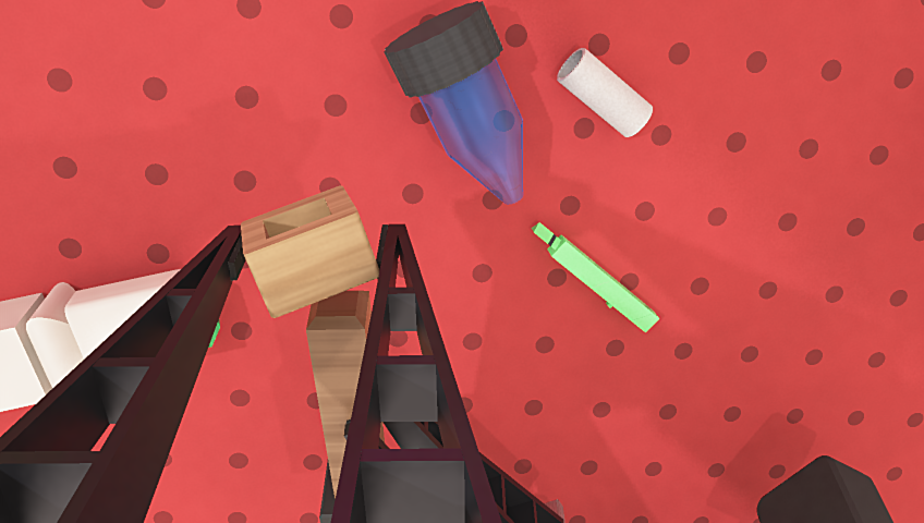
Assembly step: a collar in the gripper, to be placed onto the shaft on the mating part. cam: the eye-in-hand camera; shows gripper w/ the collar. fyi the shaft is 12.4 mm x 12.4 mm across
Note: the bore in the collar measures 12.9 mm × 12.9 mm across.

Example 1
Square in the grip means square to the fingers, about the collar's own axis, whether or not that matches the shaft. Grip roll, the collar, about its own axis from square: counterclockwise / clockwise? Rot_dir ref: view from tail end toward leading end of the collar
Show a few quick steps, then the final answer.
Across its leading end, its midline runs from (268, 299) to (372, 259)
Square in the fingers, that would run from (269, 293) to (373, 264)
So it's rolled about 16° counterclockwise
So: counterclockwise

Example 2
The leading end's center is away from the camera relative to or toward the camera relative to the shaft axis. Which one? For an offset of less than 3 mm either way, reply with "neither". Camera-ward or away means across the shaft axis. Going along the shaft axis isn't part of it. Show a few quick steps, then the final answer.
Leading end at (321, 278), shaft at (337, 303)
Gap along the axis ≈ 12.0 mm
Pushed straight on, it lands at (327, 323)
Its miss has a component of 18.5 px toward the camera
Scale that way ≈ 3.12 px/mm
Offset = 18.5 / 3.12 = 5.9 mm
So: toward

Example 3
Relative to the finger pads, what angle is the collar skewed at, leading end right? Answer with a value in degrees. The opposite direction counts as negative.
16

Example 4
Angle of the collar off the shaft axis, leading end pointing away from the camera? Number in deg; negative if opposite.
-18

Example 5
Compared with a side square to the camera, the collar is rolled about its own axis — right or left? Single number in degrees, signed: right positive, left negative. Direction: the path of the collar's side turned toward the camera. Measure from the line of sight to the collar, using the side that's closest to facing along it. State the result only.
-1

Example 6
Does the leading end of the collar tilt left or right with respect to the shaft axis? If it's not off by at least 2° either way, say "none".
right

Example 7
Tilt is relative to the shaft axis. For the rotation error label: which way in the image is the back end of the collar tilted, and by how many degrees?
Left, 13°

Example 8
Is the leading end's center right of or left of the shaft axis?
left

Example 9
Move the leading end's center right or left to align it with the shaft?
right

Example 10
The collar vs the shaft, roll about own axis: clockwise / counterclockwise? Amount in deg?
18° counterclockwise

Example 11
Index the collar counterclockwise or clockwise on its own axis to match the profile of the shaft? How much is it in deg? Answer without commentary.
18° clockwise
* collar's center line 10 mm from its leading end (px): (303, 234)
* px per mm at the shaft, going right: 4.7
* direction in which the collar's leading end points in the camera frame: [0.28, 0.88, 0.38]
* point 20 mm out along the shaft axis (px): (327, 227)
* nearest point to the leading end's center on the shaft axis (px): (331, 259)
